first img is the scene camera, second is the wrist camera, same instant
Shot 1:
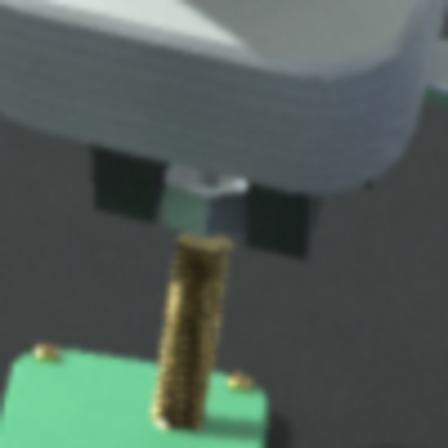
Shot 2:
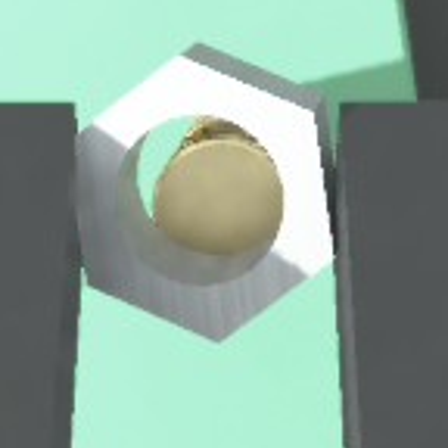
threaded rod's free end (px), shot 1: (204, 240)
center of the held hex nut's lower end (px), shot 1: (209, 218)
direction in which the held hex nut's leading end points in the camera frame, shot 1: [-0.02, 0.96, 0.29]
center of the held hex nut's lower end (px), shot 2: (217, 175)
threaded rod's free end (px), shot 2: (221, 208)
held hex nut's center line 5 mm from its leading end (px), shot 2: (206, 189)
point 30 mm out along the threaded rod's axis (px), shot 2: (197, 283)
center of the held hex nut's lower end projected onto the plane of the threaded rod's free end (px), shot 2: (219, 169)
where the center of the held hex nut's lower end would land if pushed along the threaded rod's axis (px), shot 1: (206, 235)

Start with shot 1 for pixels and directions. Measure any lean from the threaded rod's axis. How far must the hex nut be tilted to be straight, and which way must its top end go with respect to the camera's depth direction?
3 degrees, top end away from the camera

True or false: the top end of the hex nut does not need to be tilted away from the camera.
False

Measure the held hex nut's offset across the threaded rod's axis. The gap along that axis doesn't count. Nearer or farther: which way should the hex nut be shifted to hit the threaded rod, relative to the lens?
Nearer

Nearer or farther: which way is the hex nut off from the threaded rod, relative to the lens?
Farther

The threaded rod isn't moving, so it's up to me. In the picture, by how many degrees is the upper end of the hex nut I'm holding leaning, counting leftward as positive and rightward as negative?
6°

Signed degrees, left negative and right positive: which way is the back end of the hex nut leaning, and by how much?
-6°
